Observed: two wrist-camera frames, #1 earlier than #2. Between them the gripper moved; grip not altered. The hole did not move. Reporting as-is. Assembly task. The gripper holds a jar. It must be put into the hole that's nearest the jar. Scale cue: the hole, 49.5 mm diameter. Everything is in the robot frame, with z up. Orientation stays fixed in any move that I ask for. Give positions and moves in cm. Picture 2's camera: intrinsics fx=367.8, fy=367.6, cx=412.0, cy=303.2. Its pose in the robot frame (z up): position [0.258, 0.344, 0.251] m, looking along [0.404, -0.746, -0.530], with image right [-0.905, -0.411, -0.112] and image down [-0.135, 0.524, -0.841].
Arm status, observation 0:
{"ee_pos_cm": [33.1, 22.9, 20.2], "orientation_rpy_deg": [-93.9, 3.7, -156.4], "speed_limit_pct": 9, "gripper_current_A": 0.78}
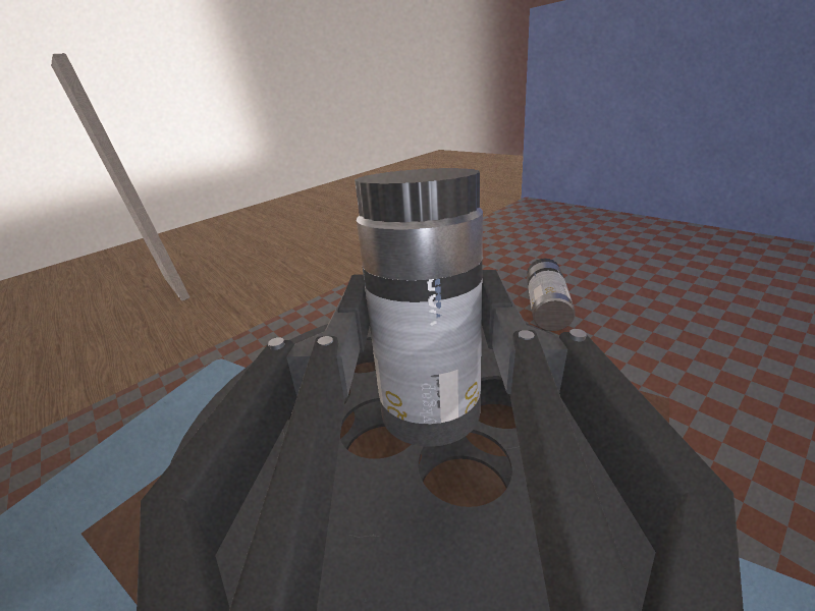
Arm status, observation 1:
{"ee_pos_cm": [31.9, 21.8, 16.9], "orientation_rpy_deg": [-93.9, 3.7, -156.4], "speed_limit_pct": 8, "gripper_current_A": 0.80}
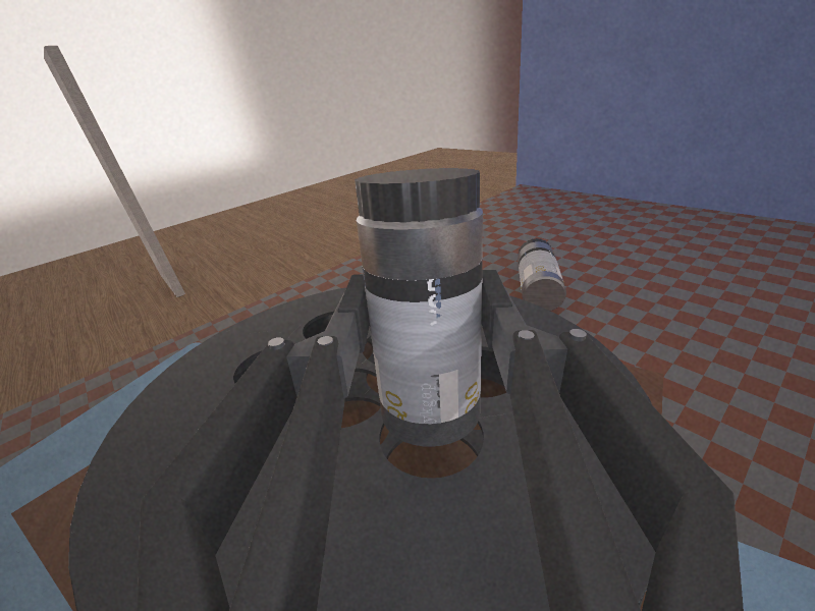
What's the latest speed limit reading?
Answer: 8%

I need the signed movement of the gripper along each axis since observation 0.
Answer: [-1.2, -1.1, -3.3]
